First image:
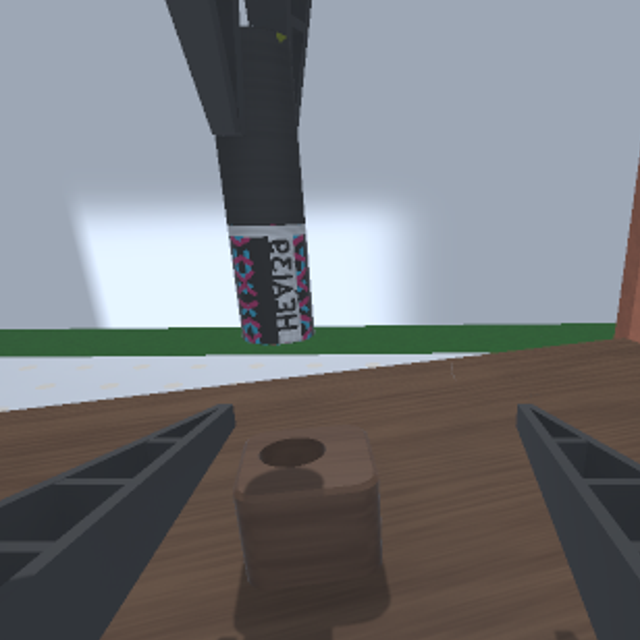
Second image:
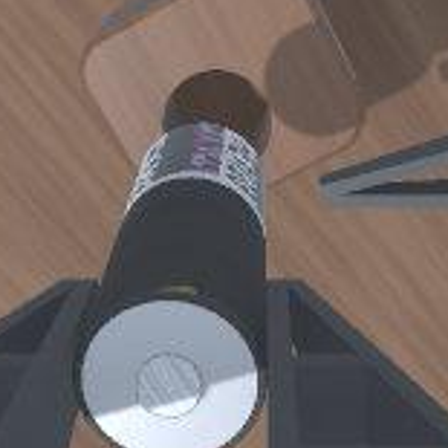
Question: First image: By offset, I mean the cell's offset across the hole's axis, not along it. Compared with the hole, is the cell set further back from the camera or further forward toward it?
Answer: Further back
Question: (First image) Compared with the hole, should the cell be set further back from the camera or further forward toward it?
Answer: Further forward
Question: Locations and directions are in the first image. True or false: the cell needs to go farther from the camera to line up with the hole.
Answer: False
